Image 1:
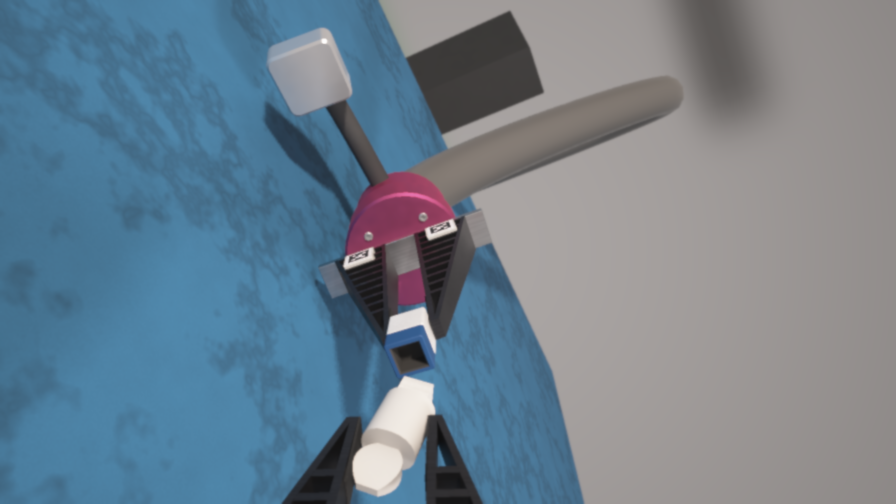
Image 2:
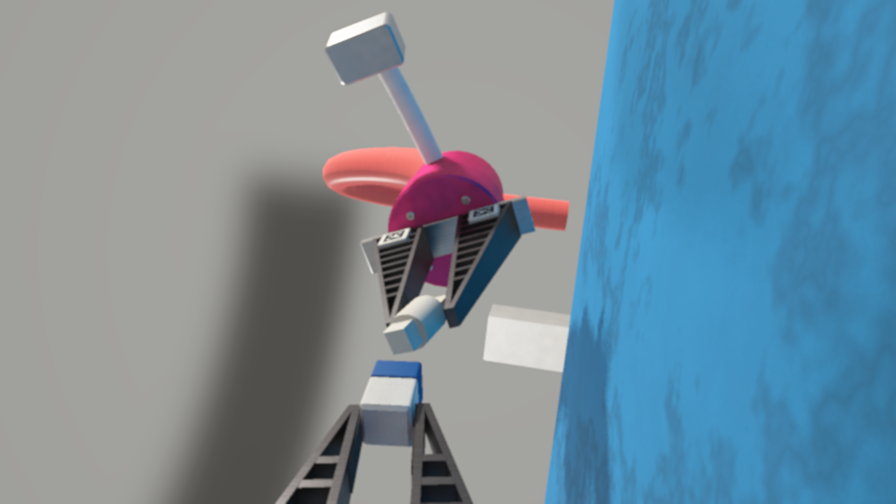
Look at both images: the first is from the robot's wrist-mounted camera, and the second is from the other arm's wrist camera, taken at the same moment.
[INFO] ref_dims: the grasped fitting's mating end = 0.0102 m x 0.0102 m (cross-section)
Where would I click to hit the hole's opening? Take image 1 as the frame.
(409, 357)

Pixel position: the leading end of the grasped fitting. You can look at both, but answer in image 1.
(418, 391)

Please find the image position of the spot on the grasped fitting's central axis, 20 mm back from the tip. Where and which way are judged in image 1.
(394, 436)

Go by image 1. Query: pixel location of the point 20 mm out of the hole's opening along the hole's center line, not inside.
(406, 390)

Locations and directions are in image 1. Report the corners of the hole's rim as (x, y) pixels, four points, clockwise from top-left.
(391, 350), (418, 342), (427, 365), (401, 373)

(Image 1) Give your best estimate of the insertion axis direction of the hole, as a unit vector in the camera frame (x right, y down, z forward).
[-0.01, -0.36, 0.93]

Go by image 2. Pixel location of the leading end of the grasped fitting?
(398, 342)

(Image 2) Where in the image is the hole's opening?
(400, 379)

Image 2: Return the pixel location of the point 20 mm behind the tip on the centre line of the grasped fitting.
(422, 318)

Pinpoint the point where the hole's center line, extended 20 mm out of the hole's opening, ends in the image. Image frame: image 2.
(409, 347)

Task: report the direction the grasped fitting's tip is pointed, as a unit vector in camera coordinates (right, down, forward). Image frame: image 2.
[-0.42, 0.34, -0.84]

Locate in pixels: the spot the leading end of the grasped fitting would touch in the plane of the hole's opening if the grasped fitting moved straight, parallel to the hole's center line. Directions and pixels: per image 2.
(386, 378)

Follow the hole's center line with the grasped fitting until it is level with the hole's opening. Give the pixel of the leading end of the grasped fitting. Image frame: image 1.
(421, 353)

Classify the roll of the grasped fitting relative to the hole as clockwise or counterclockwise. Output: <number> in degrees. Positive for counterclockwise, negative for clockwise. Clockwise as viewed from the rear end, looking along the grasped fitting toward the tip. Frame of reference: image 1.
-24

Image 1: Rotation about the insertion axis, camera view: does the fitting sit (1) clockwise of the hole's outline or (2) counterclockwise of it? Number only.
1

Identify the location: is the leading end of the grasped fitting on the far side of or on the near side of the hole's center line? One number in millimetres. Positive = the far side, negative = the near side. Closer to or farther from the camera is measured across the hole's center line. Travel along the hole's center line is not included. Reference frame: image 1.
-2

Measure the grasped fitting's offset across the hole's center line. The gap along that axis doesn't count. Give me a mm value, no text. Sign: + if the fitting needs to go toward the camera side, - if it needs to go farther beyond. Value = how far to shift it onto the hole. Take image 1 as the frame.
-2

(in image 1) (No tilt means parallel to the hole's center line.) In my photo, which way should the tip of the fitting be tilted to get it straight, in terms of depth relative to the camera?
Away from the camera

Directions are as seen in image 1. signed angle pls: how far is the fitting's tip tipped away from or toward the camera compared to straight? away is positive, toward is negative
-9°

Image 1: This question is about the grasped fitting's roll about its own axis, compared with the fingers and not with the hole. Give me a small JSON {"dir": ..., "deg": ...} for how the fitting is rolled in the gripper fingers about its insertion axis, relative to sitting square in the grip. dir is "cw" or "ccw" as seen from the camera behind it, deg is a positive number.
{"dir": "cw", "deg": 6}

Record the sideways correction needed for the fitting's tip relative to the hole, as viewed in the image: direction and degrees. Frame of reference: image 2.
Right, 19°
